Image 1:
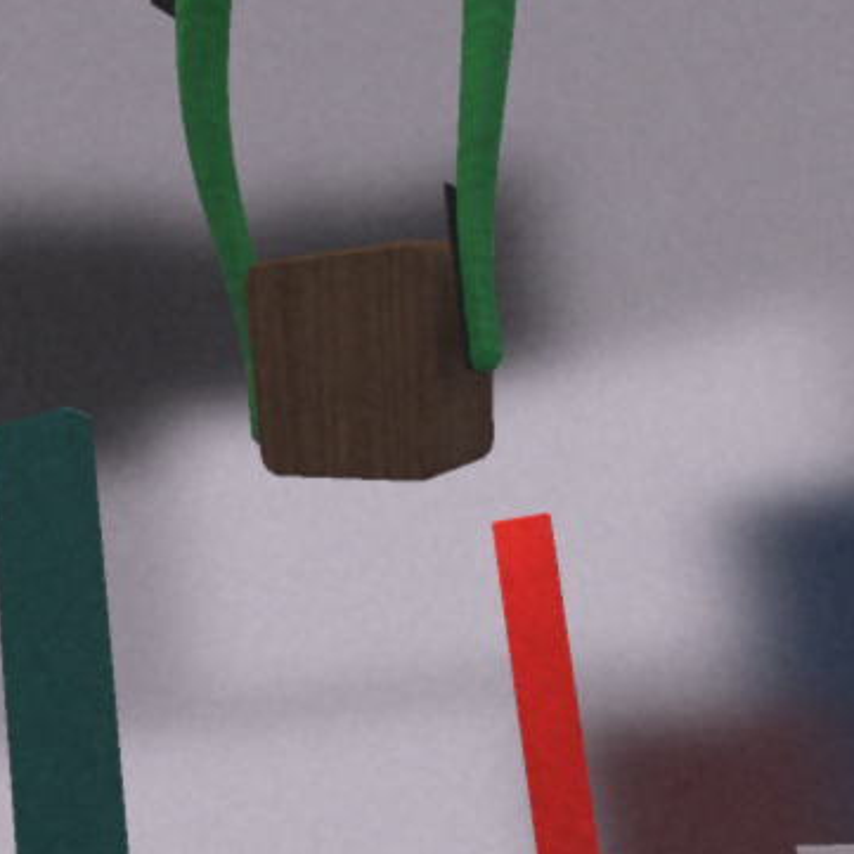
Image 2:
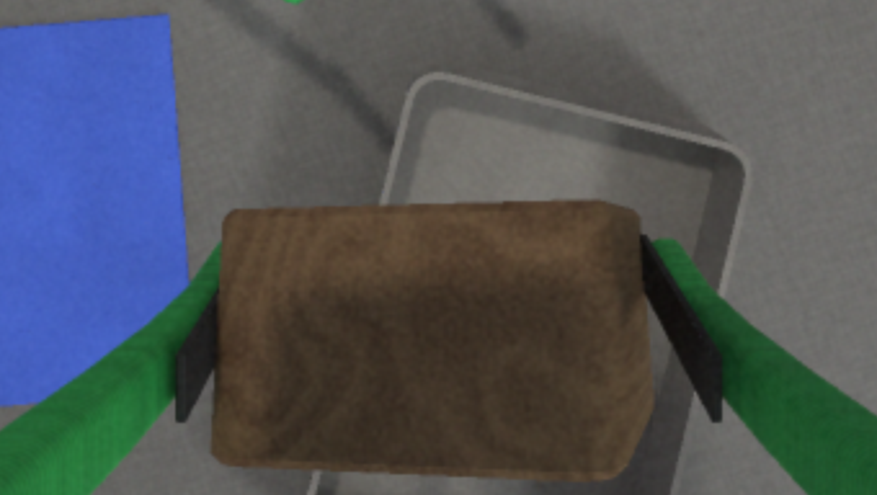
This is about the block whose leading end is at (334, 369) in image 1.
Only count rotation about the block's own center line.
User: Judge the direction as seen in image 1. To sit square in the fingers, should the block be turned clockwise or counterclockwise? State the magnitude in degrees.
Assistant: counterclockwise, 15°

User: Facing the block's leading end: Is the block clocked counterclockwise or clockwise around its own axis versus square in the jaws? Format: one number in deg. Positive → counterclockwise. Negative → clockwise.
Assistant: -15
